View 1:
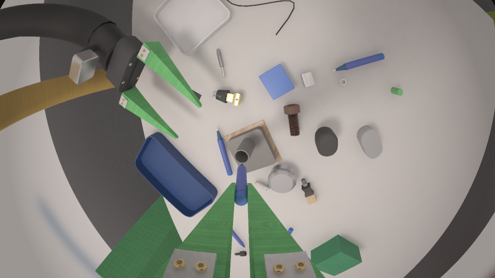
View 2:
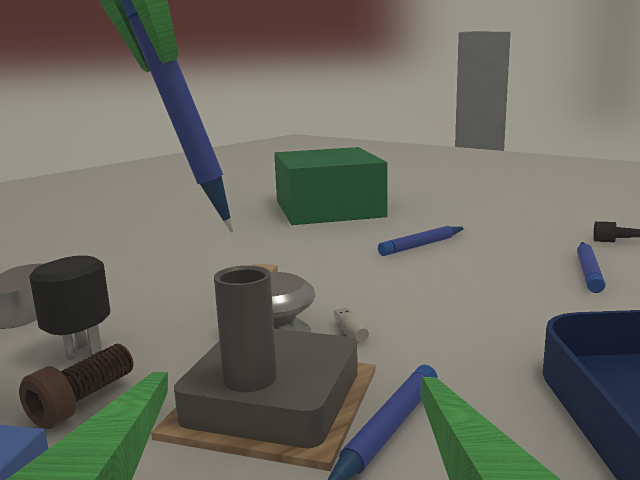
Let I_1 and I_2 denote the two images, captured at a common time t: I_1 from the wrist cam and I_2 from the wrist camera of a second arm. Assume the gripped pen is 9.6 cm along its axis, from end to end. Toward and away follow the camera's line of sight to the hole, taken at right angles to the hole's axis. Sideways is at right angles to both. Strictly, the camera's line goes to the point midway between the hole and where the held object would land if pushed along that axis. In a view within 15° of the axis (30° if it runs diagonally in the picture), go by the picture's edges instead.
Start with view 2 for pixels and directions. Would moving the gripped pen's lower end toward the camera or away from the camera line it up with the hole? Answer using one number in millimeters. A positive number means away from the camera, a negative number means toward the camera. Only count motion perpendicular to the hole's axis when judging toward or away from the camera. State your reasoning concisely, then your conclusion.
View 2: leading end at (232, 232), hole at (242, 274)
View 1: leading end at (241, 163), hole at (241, 157)
Let g be the gap along the axis, d the offset away from view 2's camera, and s the offset to the right in view 2
s ≈ -2.7 mm
In view 2 it looks 17.2 mm out along the axis: 0.94 g + 0.34 d = 17.2
In view 1 it looks 4.5 mm across the axis (right is positive): 0.98 d - 0.19 s = 4.5
Solving: g = 16.8 mm, d = 4.1 mm
Final answer: -4.1

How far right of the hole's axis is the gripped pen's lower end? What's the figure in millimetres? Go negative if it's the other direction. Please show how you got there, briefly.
Leading end at (232, 232), hole at (242, 274)
Gap along the axis ≈ 16.8 mm
Pushed straight in, it lands at (235, 271)
Its miss has a component of 6.8 px left
Scale that way ≈ 2.5 px/mm
Offset = 6.8 / 2.5 = 2.7 mm
Final answer: -2.7

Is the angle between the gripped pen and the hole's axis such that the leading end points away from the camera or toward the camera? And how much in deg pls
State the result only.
Toward, 4°

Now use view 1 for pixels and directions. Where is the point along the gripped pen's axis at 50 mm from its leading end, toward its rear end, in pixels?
(241, 178)

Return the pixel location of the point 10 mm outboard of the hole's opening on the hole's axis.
(239, 160)

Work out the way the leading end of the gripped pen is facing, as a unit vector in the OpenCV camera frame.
[-0.03, -0.21, 0.98]

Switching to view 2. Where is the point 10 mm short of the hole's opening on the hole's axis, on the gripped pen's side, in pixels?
(240, 250)

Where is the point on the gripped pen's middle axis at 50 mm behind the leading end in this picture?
(182, 111)

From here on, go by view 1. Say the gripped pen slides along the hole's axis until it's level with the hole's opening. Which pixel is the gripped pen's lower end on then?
(244, 157)

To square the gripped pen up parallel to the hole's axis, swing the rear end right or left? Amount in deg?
Left, 7°
